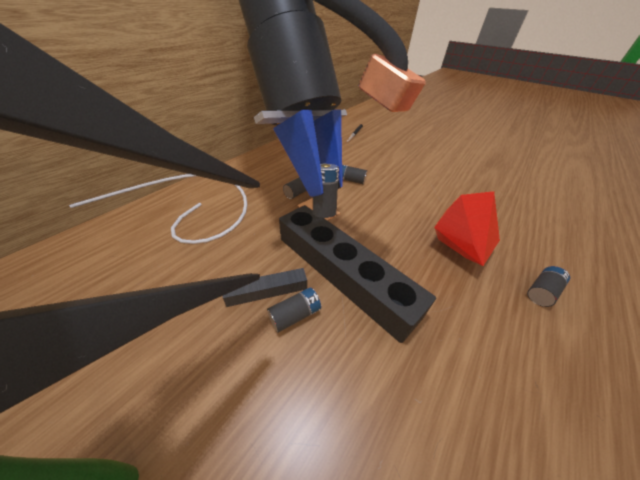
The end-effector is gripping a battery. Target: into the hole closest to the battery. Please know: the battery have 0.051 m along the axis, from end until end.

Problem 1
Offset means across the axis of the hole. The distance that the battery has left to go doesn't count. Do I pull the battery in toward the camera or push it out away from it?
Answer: Push it out away from the camera, 10.3 mm.

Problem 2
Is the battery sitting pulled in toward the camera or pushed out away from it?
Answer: Pulled in toward the camera, 10.3 mm.

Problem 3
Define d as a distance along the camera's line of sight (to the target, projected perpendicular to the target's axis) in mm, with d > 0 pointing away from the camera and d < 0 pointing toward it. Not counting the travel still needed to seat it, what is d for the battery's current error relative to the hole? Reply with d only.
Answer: -10.3

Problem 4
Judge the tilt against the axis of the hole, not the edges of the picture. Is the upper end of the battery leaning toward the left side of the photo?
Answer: Yes

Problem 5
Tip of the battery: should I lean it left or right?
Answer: Left.

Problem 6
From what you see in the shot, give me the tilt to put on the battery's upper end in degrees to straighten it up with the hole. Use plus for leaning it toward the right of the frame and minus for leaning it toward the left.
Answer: 2.1°

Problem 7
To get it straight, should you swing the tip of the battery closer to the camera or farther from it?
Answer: farther

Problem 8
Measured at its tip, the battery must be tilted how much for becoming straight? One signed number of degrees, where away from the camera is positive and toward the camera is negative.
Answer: +15.4°

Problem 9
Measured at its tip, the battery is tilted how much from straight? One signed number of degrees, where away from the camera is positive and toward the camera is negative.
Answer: -15.4°
